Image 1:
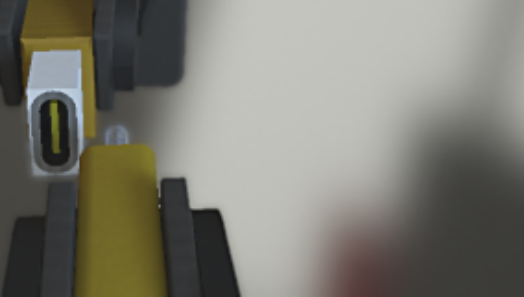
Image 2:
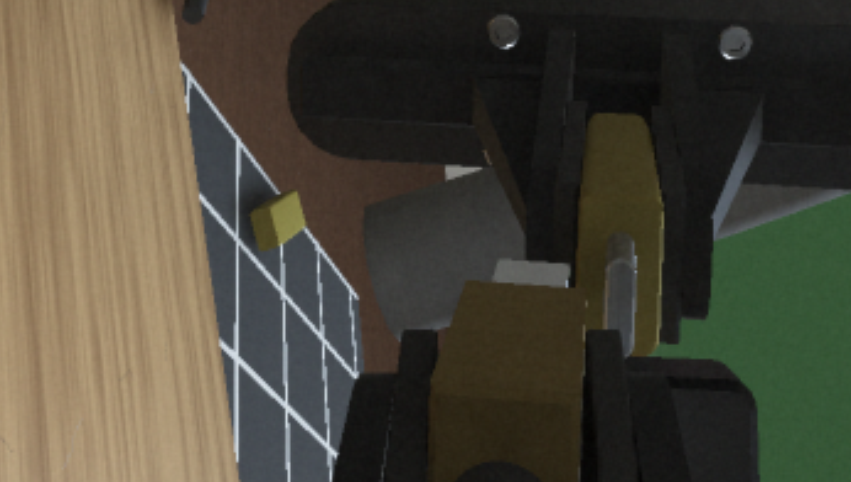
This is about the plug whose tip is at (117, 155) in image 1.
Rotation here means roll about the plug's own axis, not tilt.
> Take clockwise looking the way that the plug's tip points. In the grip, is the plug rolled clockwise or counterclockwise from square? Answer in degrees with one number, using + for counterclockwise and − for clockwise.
0.0
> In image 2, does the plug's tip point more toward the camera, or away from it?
Toward
